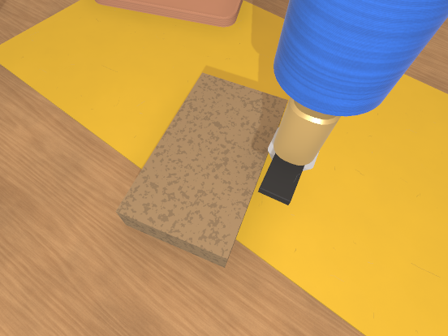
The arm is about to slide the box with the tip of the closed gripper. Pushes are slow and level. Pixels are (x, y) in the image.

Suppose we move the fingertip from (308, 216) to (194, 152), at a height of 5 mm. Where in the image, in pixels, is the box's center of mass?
(212, 158)

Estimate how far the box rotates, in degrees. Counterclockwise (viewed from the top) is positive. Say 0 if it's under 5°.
0
